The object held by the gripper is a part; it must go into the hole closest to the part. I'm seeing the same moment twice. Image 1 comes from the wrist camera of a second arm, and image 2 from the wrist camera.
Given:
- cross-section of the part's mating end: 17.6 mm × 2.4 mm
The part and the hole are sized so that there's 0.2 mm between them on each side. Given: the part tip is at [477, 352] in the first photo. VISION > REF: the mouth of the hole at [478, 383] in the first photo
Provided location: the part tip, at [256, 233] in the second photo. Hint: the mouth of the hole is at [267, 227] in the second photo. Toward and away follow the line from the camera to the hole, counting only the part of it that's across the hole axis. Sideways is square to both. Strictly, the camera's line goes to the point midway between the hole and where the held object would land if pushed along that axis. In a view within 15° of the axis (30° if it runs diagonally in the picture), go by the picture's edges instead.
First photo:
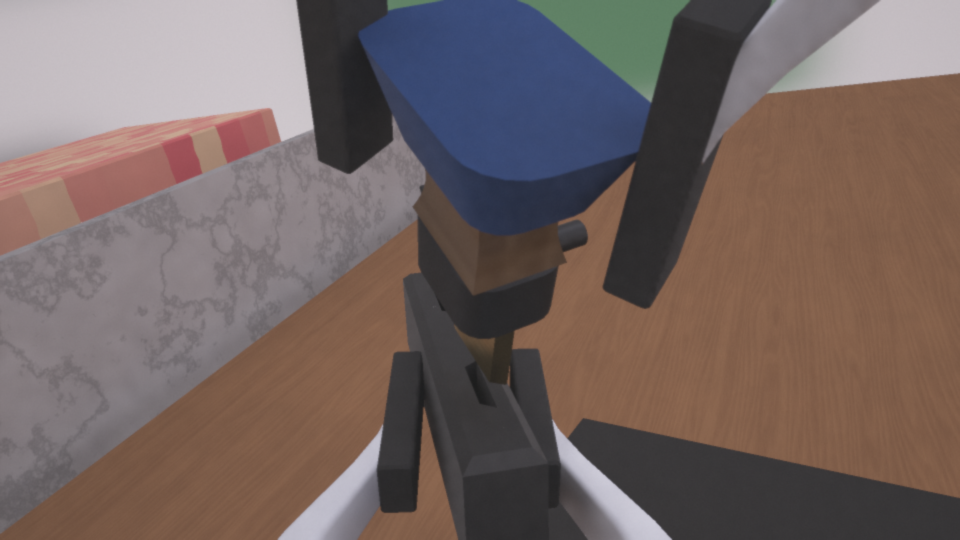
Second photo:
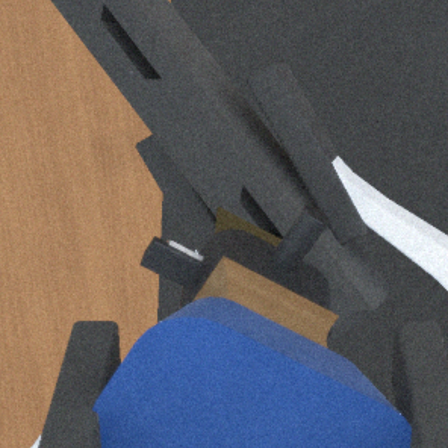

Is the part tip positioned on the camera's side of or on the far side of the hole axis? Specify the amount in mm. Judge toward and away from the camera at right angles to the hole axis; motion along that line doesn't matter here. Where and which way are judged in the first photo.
0.0 mm
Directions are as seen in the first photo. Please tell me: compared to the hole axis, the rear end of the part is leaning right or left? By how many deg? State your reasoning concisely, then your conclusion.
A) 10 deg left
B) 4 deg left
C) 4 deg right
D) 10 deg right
Tip at [477, 352]
50 mm back along its center line: [497, 111]
If it were straight, that would be at [464, 62]
The difference has a component of 27.5 px right
At about 7.06 px/mm, that's 27.5 / 7.06 = 3.9 mm
Its rear end leans asin(3.9 / 50) = 4° that way, so its tip points left
Answer: C
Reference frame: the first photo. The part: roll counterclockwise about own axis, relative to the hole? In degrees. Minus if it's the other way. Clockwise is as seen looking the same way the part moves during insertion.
16
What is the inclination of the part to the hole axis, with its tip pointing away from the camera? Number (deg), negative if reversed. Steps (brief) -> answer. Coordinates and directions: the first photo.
If it were straight, the part would be seen about 64° from end-on
It's seen about 38° from end-on
Its rear end leans 64 - 38 = 26° towards the camera, so its tip points away from the camera
Answer: 26
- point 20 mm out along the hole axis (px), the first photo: [474, 281]
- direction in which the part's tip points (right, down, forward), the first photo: [-0.05, 0.70, 0.71]
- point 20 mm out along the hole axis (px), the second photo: [232, 244]
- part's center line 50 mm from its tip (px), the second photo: [255, 410]
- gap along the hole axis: 6.3 mm
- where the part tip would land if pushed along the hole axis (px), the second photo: [267, 228]
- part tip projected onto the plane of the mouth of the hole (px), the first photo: [478, 383]
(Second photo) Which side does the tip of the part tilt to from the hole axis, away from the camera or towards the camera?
away
